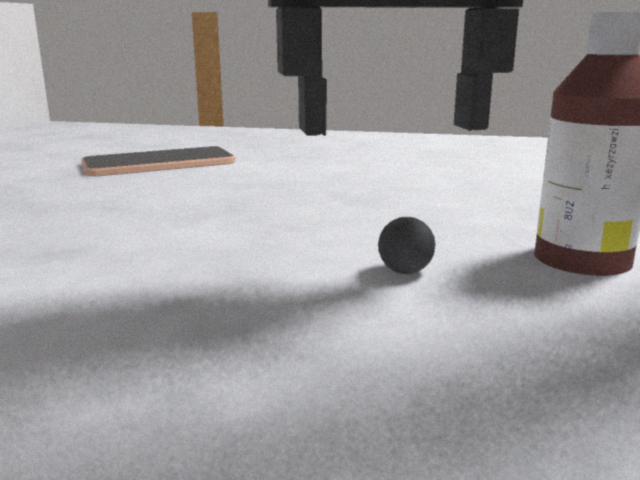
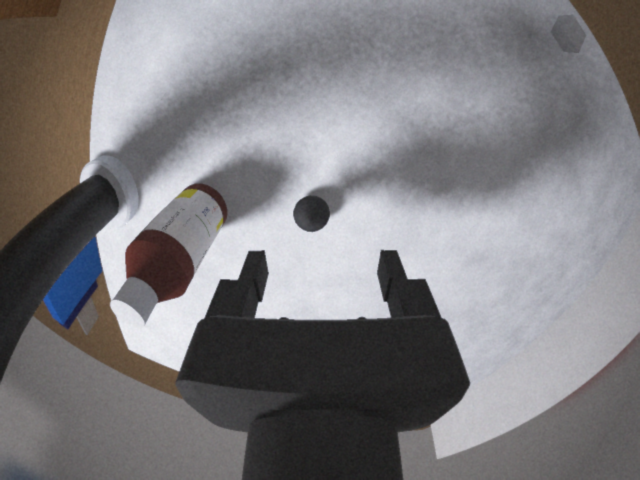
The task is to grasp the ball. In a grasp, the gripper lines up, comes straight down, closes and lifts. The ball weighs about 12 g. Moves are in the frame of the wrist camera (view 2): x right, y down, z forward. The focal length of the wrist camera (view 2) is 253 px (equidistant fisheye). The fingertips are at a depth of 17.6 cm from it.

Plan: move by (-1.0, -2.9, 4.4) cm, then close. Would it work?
No.
